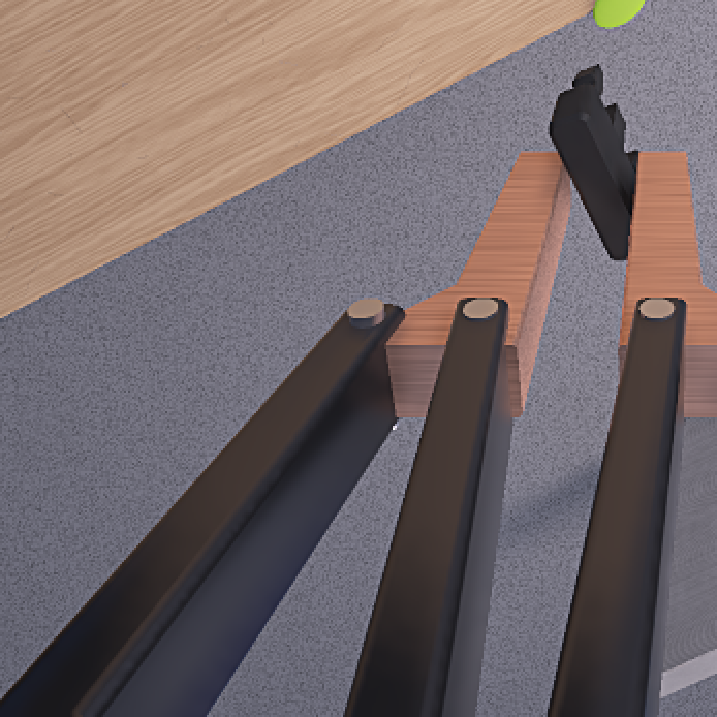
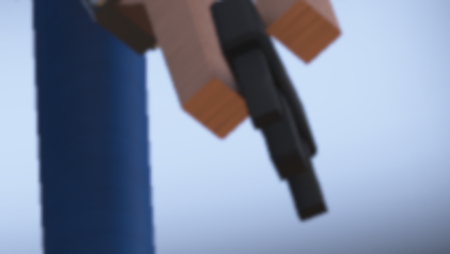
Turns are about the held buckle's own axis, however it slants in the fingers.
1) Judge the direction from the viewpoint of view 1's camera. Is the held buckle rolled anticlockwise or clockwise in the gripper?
Anticlockwise
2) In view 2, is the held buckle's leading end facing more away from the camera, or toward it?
Toward
